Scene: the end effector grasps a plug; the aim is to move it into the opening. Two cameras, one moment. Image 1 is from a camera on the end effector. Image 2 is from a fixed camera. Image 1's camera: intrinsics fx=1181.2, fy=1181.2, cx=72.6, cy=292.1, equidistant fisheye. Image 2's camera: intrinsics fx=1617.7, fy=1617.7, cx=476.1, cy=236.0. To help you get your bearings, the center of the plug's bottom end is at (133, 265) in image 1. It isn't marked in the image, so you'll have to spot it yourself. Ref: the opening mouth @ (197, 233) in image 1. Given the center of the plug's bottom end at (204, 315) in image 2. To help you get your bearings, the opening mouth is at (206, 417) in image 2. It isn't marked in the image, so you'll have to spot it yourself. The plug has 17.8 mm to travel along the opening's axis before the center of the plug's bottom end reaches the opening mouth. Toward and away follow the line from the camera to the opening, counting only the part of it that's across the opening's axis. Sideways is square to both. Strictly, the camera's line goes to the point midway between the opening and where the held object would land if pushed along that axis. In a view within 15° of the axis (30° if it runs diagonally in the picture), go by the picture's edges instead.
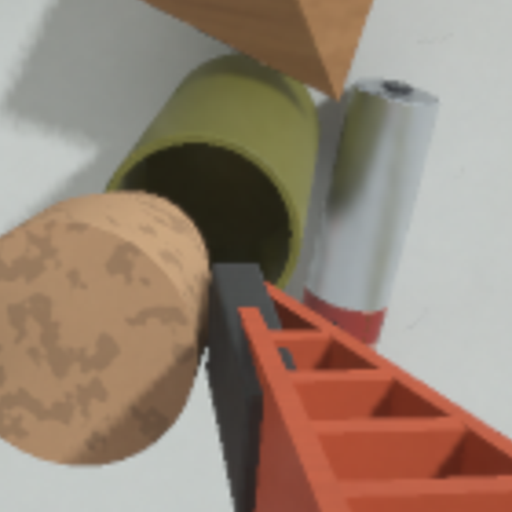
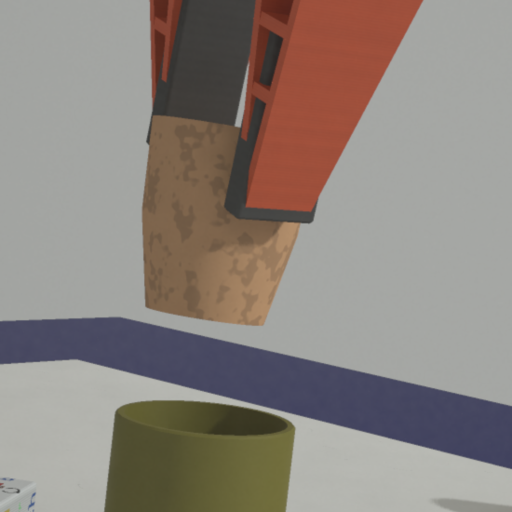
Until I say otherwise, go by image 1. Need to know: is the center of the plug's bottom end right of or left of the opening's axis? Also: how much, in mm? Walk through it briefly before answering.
Leading end at (133, 265), opening at (197, 233)
Gap along the axis ≈ 17.8 mm
Pushed straight in, it lands at (154, 225)
Its miss has a component of 42.5 px left
Scale that way ≈ 6.31 px/mm
Offset = 42.5 / 6.31 = 6.7 mm
=> left, 6.7 mm
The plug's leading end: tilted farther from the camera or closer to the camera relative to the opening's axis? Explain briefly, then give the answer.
If it were straight, the plug would be seen about 24° from end-on
It's seen about 21° from end-on
Its tail end leans 24 - 21 = 3° closer to the camera, so its leading end points farther from the camera
=> farther
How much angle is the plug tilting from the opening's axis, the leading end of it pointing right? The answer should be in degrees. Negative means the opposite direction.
3
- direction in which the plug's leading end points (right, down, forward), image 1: [0.27, -0.30, 0.92]
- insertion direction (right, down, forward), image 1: [0.24, -0.37, 0.90]
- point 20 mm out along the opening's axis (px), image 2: (218, 309)
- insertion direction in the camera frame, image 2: [-0.12, 0.99, 0.06]
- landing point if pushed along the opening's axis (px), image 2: (194, 409)
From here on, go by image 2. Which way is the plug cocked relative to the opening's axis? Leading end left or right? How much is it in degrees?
left, 3°
